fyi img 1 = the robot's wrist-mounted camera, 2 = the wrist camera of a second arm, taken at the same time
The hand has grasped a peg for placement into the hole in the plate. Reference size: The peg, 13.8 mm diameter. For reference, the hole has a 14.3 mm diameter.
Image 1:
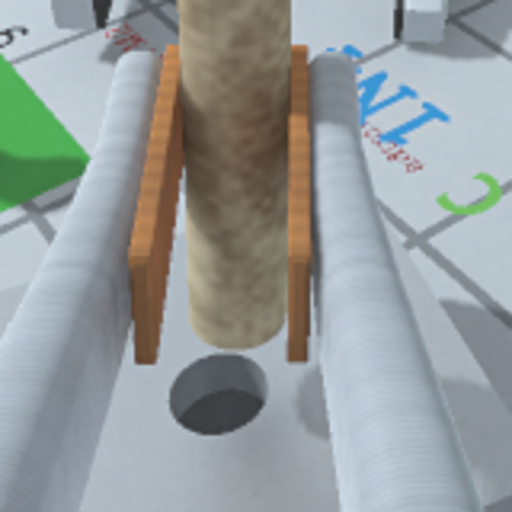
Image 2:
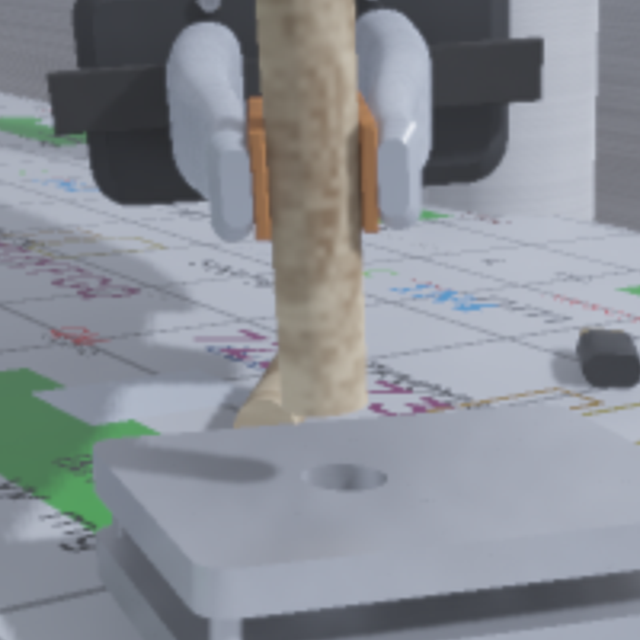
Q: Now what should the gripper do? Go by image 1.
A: Tilt the peg's upper end 5° to the left, pivoting on its tip. Move the peg 4.3 mm to the left and 1.9 mm nearer to the camera. Then slide it straight in.
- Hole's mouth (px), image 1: [218, 392]
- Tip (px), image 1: [238, 312]
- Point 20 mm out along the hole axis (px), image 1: [203, 289]
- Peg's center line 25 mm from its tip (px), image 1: [236, 170]
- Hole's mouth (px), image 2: [344, 477]
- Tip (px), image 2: [324, 404]
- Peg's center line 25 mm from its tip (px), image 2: [316, 238]
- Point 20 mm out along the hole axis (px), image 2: [350, 353]
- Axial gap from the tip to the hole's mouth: 12.6 mm
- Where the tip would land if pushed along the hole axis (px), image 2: [321, 481]
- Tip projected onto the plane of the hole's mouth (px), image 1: [246, 376]
